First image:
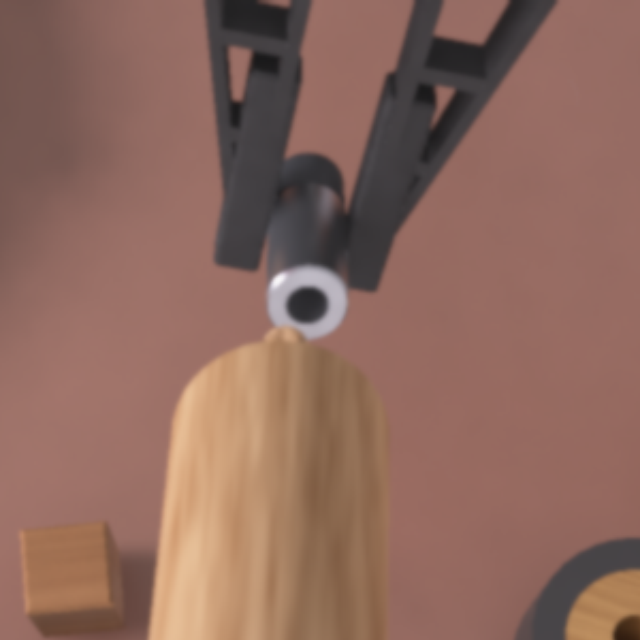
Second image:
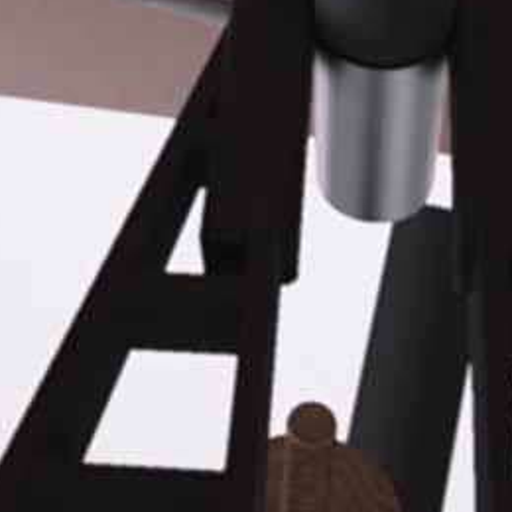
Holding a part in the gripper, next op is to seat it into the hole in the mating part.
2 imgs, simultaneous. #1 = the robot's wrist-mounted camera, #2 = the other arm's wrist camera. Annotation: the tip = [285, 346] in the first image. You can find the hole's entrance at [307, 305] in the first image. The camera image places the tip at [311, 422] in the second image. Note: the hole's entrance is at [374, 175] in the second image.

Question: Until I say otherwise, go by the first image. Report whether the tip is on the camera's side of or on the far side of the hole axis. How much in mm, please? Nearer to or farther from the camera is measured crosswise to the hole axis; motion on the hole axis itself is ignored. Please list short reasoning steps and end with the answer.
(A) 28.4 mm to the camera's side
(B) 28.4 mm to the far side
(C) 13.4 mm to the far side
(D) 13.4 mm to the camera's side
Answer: The first image: tip at [285, 346], hole at [307, 305]
The second image: tip at [311, 422], hole at [374, 175]
Let g be the gap along the axis, d the offset away from the first image's camera, and s the offset to the right in the first image
s ≈ -2.9 mm
In the first image it looks 4.8 mm out along the axis: 0.55 g + 0.84 d + 0.01 s = 4.8
In the second image it looks 27.7 mm out along the axis: 0.6 g - 0.79 d + 0.16 s = 27.7
Solving: g = 29.3 mm, d = -13.4 mm
=> D

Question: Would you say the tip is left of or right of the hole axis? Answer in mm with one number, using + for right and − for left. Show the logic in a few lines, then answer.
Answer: Tip at [285, 346], hole at [307, 305]
Gap along the axis ≈ 29.3 mm
Pushed straight in, it lands at [287, 219]
Its miss has a component of 20.4 px left
Scale that way ≈ 6.99 px/mm
Offset = 20.4 / 6.99 = 2.9 mm
=> -2.9

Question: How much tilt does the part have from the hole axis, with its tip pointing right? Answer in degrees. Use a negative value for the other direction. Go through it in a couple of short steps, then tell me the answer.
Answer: Tip at [285, 346]
50 mm back along its center line: [271, 594]
If it were straight, that would be at [282, 638]
The difference has a component of 10.4 px left
At about 9.91 px/mm, that's 10.4 / 9.91 = 1.0 mm
Its back end leans asin(1.0 / 50) = 1° that way, so its tip points right
=> 1

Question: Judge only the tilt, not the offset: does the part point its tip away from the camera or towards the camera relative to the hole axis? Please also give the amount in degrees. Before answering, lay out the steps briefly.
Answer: If it were straight, the part would be seen about 35° from end-on
It's seen about 28° from end-on
Its back end leans 35 - 28 = 7° towards the camera, so its tip points away from the camera
=> away, 7 degrees
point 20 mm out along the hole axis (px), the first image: [307, 389]
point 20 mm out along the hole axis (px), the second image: [369, 281]
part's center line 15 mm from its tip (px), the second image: [305, 494]
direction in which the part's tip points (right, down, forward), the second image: [0.05, -0.80, -0.60]
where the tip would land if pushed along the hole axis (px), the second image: [311, 279]

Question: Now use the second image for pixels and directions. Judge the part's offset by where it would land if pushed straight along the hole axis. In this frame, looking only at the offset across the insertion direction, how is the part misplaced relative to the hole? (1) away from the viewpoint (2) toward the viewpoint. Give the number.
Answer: 2

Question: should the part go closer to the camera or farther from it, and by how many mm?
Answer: farther from the camera, 12.4 mm

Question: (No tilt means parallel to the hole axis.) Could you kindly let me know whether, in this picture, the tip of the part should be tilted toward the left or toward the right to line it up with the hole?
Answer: The tip should be tilted toward the left.

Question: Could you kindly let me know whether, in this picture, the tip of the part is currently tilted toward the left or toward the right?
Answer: The tip is tilted toward the right.
